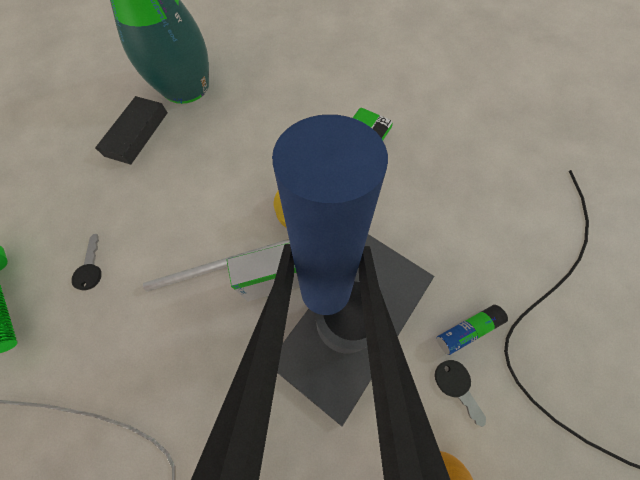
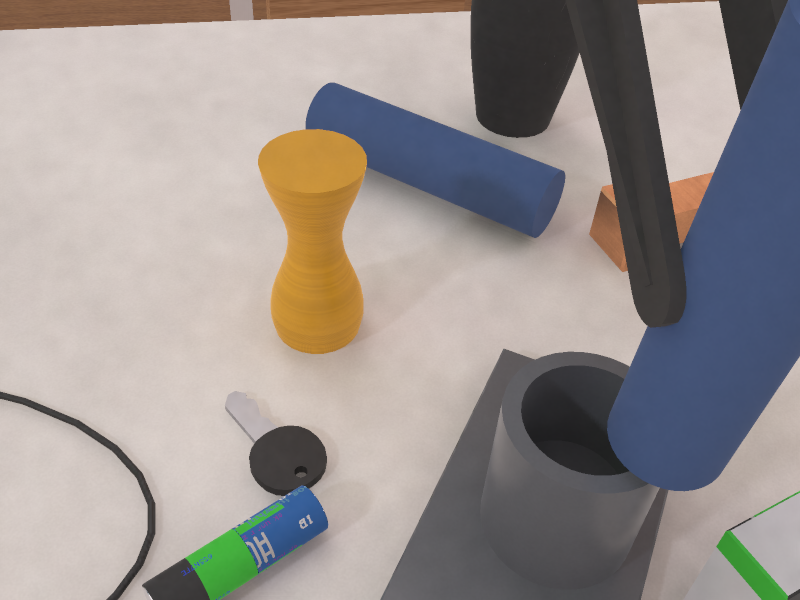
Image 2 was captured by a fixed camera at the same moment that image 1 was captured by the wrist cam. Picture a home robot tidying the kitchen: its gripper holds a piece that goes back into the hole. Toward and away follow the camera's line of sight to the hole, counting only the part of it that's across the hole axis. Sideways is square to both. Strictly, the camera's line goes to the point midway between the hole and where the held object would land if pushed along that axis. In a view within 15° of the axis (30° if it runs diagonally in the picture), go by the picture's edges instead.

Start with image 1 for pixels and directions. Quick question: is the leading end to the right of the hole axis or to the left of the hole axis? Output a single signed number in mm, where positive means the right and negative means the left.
-15.1
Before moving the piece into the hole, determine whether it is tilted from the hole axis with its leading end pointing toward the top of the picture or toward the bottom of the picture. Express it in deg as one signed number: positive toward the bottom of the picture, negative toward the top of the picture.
4
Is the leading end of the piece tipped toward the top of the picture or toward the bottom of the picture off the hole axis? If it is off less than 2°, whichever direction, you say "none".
Down
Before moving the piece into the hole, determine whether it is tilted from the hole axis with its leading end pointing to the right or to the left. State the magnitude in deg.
0°
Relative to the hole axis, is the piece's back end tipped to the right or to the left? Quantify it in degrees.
0°
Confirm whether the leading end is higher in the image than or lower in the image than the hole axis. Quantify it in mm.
Higher, 10.7 mm
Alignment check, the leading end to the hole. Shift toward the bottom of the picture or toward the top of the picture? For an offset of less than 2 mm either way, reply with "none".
Down
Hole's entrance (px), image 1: [352, 309]
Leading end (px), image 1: [325, 290]
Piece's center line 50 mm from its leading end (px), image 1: [326, 254]
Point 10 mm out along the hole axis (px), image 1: [353, 306]
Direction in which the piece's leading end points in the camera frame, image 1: [0.00, 0.44, 0.90]
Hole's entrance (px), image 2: [589, 417]
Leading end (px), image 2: [666, 437]
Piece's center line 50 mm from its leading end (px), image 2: [742, 299]
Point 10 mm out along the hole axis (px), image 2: [598, 391]
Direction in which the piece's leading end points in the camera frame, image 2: [-0.06, 0.66, 0.75]
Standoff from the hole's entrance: 2.5 mm
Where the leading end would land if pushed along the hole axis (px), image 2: [664, 443]
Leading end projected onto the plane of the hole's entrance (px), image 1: [325, 291]
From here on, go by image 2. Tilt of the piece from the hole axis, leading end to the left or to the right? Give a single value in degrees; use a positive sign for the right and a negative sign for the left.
-2
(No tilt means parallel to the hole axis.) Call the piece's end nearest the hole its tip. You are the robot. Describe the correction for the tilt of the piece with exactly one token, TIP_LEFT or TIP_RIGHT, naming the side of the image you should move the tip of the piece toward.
TIP_RIGHT
